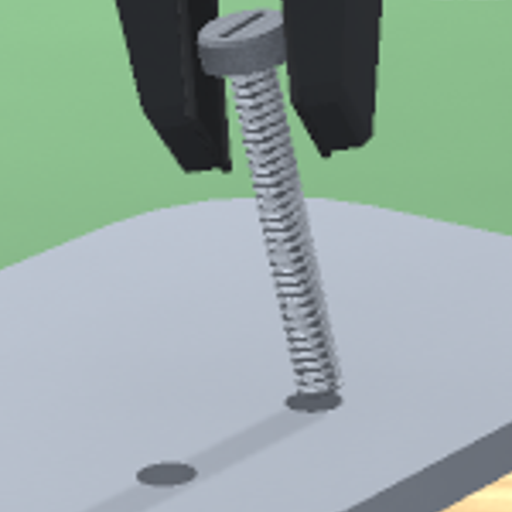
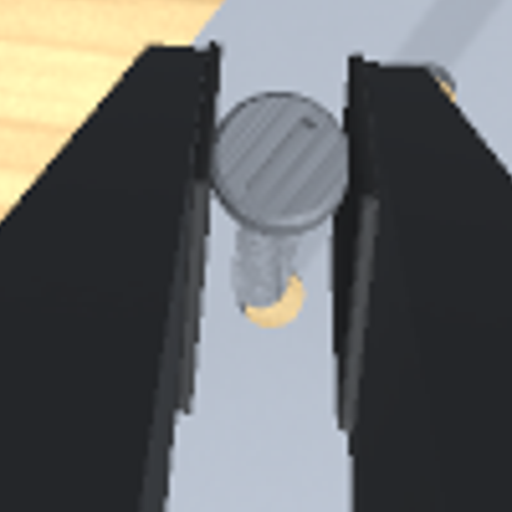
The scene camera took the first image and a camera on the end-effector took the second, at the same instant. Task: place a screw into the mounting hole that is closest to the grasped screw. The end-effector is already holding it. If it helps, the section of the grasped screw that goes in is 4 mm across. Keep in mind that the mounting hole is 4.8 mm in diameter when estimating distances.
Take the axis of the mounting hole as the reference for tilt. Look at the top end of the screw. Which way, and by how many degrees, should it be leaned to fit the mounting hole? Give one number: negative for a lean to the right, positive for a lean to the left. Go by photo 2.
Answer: +9°
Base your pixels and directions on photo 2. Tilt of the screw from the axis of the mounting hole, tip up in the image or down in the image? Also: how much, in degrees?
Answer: Down, 3°
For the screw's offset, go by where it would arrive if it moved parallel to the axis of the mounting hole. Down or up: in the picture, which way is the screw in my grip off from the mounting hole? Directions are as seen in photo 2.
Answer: up
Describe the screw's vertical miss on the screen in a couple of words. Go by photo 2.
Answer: Too far up
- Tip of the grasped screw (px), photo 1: (320,387)
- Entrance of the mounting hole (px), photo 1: (314,401)
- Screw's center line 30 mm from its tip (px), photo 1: (247,46)
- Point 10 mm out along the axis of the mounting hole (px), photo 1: (309,286)
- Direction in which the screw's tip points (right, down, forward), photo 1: [0.17, 0.92, 0.36]
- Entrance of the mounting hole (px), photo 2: (270,293)
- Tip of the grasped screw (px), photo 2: (259,282)
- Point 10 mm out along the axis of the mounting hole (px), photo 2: (252,270)
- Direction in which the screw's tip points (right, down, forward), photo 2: [0.10, 0.39, 0.92]
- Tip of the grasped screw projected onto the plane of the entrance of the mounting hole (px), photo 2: (262,285)
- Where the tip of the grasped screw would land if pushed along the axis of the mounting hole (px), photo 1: (321,403)
